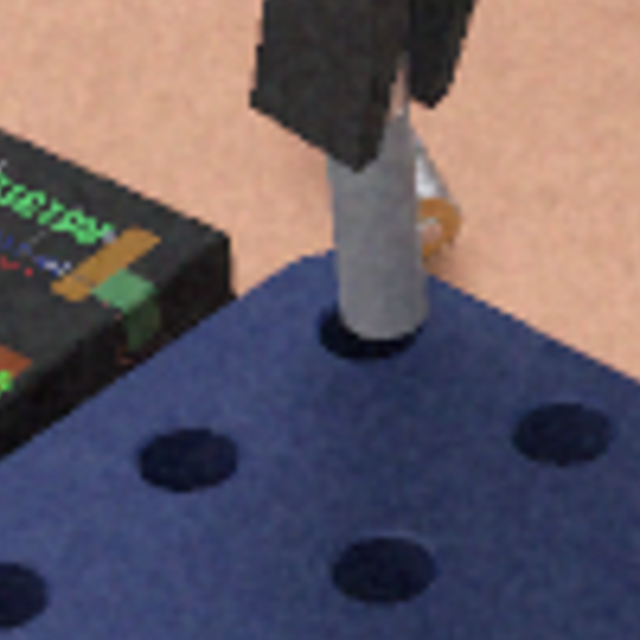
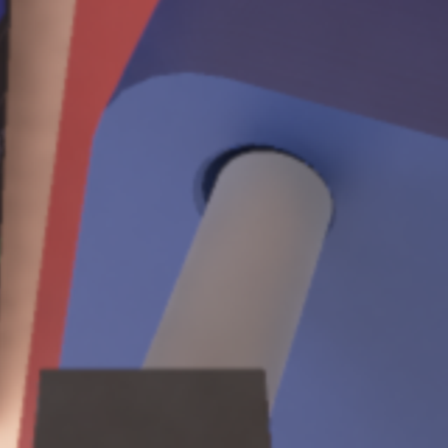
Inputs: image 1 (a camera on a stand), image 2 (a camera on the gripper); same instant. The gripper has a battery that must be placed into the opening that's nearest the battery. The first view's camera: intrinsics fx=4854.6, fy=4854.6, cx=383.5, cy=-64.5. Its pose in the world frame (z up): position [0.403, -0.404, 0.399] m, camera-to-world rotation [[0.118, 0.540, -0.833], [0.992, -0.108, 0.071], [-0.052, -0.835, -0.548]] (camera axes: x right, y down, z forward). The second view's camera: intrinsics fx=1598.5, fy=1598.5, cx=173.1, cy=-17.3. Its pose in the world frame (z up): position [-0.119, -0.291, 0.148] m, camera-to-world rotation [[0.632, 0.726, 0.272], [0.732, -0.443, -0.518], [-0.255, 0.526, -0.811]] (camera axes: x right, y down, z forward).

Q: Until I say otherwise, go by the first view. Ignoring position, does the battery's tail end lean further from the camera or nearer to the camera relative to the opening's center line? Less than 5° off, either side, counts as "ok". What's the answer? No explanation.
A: ok

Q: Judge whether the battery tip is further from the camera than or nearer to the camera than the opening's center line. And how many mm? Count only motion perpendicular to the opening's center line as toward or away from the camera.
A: Further, 0.8 mm

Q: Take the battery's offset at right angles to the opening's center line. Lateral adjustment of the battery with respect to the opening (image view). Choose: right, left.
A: Left

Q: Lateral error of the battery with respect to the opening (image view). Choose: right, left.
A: Right

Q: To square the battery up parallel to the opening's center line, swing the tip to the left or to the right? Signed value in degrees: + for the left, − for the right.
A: 1

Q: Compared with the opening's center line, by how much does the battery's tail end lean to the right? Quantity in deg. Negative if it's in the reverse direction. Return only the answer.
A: -1
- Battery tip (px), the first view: x=384, y=314
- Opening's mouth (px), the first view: x=368, y=327
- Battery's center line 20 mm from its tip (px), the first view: x=372, y=180
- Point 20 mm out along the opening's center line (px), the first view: x=358, y=193
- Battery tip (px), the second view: x=274, y=195
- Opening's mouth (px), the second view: x=263, y=201
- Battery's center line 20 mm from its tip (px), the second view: x=217, y=356
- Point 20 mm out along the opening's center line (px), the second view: x=211, y=360
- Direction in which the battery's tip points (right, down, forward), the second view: [0.28, -0.53, 0.80]
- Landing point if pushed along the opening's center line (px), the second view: x=277, y=187
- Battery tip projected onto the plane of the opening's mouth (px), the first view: x=385, y=321

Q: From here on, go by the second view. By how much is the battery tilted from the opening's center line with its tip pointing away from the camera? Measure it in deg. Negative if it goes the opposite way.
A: -1
